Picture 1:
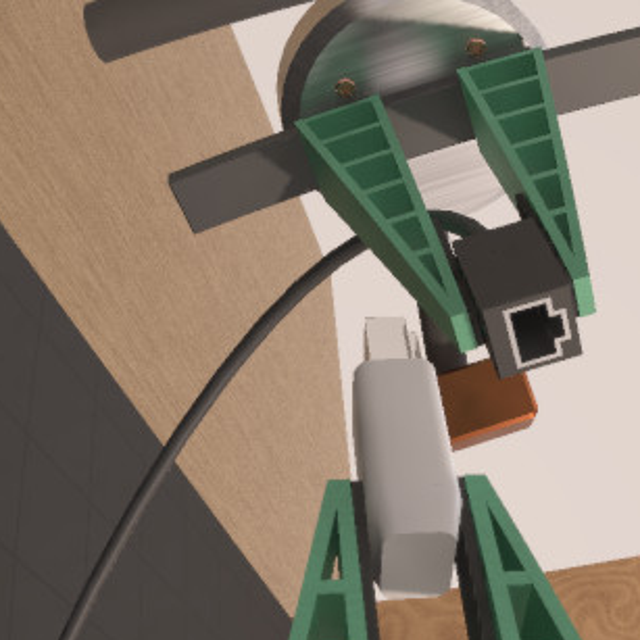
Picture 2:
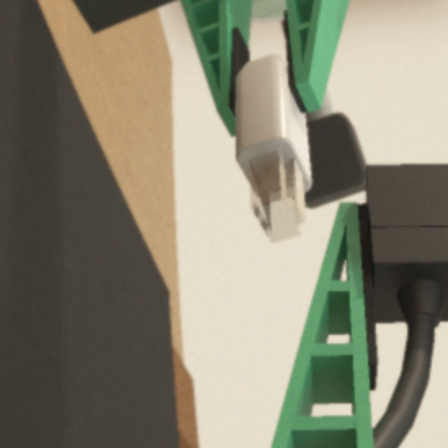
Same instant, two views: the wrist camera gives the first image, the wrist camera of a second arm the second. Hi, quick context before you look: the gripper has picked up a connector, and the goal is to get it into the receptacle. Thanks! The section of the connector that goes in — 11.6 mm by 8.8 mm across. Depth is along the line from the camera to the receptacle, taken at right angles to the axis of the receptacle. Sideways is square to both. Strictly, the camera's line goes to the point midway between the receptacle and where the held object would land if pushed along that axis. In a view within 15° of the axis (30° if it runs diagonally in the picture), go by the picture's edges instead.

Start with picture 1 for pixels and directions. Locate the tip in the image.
(383, 343)

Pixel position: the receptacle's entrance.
(533, 333)

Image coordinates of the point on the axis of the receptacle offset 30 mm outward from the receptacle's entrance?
(583, 445)

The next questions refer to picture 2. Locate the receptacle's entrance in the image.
(408, 195)

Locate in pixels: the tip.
(276, 222)

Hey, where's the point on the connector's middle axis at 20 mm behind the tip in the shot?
(273, 157)

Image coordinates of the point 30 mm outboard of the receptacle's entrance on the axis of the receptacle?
(396, 99)

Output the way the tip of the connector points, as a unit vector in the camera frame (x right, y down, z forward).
[0.12, 0.79, -0.61]

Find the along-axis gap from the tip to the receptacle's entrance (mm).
3.2

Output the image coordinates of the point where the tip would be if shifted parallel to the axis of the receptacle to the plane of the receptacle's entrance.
(276, 234)

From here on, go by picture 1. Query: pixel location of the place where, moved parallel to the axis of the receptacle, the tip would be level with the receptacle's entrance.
(380, 332)

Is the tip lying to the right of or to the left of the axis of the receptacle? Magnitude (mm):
25.1 mm left

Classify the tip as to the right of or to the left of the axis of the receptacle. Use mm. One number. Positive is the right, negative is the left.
-25.1

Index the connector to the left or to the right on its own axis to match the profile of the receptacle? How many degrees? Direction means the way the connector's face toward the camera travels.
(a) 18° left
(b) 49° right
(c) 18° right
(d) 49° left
a

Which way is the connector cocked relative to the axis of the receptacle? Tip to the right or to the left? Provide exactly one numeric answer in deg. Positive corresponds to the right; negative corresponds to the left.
+4

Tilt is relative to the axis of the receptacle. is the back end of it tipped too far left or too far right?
left

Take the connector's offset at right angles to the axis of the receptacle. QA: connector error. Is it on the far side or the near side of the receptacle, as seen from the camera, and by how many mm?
Near side, 11.6 mm

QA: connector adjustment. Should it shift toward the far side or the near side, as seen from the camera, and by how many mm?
Far side, 11.6 mm

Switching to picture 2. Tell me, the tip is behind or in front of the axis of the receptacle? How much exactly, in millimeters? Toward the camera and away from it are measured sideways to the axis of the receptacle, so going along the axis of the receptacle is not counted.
9.6 mm behind

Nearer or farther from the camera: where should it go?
nearer
